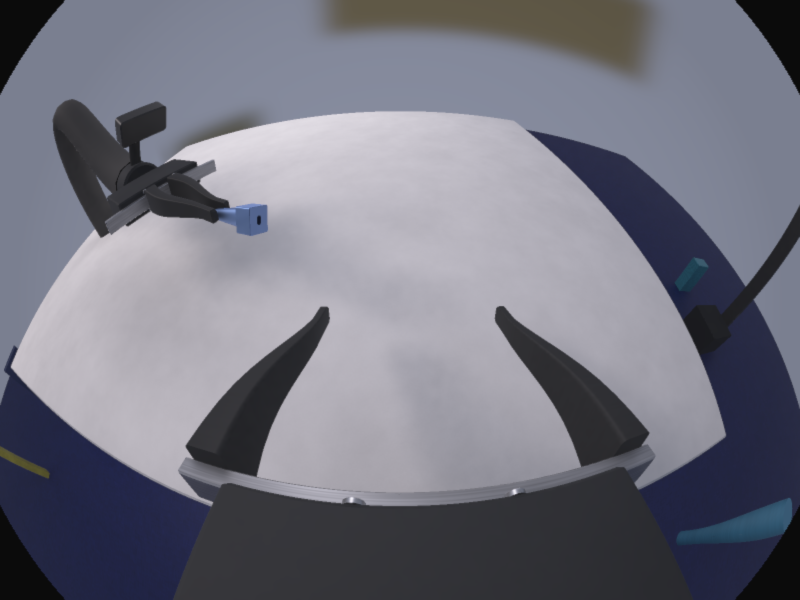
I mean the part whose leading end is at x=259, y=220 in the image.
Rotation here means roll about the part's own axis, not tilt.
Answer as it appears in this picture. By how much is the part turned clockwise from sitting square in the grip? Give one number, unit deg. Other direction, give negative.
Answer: +17.9
